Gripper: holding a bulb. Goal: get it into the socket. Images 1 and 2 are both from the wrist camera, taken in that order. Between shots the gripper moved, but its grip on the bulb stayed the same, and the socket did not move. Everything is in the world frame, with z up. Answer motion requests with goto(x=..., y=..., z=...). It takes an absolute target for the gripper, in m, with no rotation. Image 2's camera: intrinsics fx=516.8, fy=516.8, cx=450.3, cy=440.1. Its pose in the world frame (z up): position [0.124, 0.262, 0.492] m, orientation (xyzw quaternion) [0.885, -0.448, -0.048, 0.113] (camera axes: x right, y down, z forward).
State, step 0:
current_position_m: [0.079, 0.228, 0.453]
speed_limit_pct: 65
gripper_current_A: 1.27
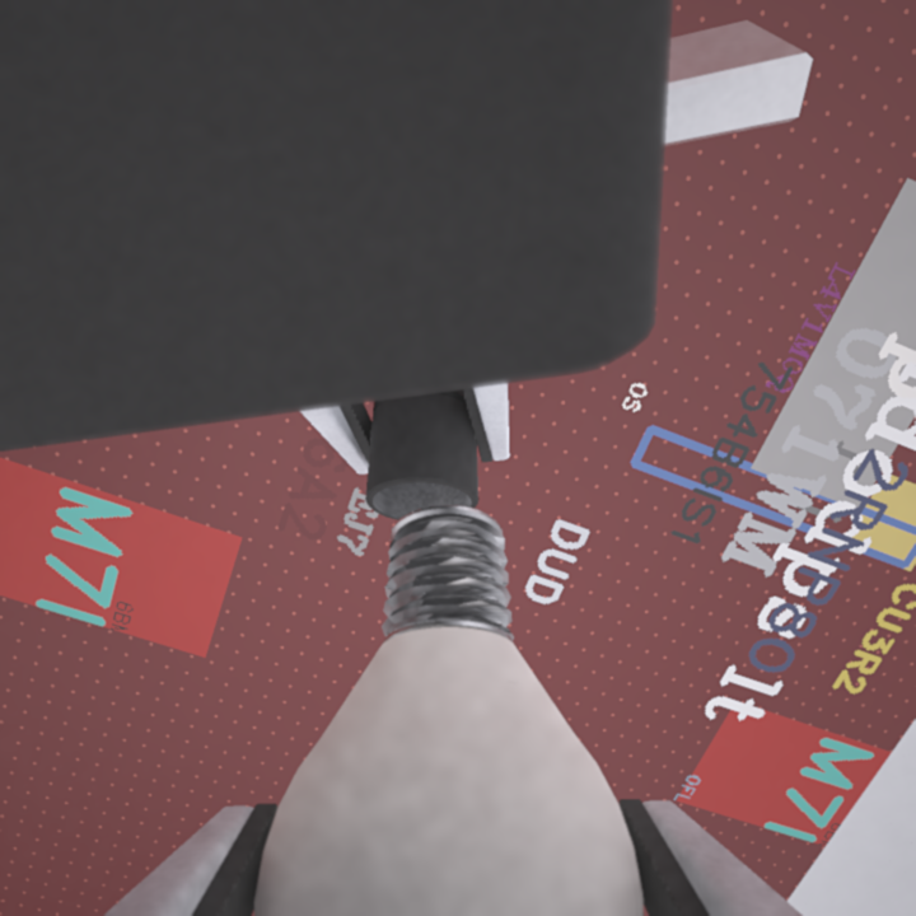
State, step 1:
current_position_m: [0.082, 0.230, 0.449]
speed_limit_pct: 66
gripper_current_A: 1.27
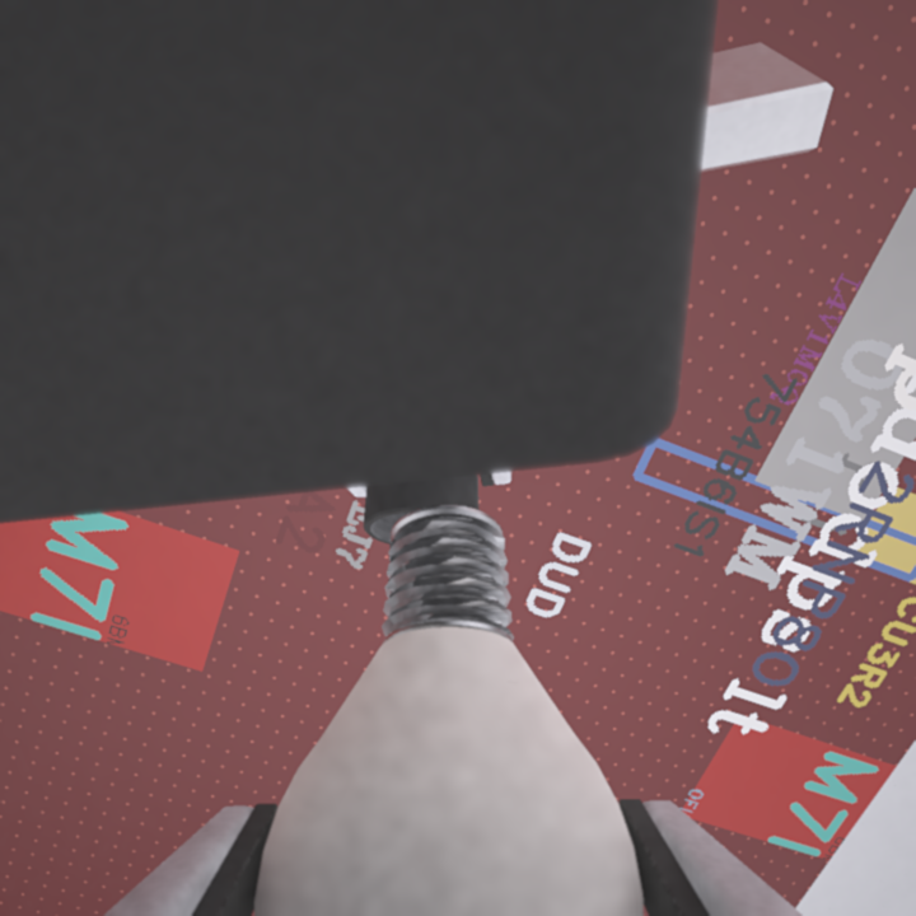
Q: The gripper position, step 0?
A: [0.079, 0.228, 0.453]
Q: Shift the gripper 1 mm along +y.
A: goto(x=0.082, y=0.231, z=0.449)
